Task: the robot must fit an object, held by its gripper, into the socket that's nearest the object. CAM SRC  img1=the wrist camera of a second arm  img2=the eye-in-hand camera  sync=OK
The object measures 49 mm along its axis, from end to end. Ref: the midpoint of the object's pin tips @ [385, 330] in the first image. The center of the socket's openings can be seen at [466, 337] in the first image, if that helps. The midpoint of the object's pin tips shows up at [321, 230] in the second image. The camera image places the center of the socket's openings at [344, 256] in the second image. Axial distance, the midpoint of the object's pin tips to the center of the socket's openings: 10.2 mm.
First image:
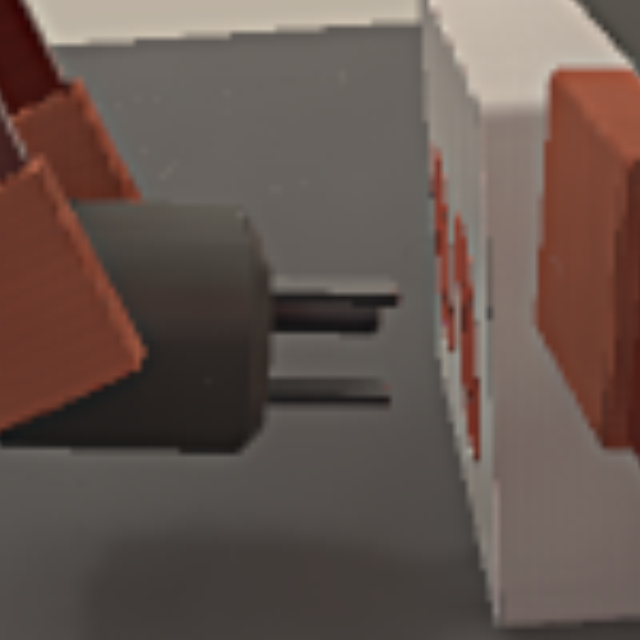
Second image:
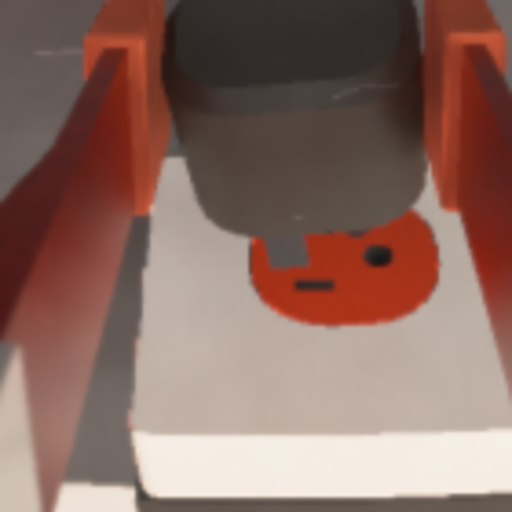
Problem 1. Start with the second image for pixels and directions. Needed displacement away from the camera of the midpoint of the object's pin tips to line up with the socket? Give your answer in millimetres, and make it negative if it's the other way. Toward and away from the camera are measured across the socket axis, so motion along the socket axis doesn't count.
3.3
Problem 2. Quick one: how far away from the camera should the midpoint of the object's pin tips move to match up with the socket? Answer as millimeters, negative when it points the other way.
3.3
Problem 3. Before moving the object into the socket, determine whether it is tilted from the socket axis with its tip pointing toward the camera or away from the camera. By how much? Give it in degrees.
7.9 degrees away
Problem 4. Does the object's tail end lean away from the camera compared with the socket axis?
No
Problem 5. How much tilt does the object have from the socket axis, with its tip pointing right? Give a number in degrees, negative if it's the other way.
5.8
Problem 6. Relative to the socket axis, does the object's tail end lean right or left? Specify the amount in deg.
5.8 degrees left
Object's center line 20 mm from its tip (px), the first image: [223, 326]
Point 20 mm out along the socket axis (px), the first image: [307, 349]
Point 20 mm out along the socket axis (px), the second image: [346, 175]
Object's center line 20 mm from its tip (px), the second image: [308, 156]
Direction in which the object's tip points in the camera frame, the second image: [0.12, 0.71, 0.69]
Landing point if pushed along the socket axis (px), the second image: [320, 270]
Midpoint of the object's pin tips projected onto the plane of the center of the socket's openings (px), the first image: [468, 324]
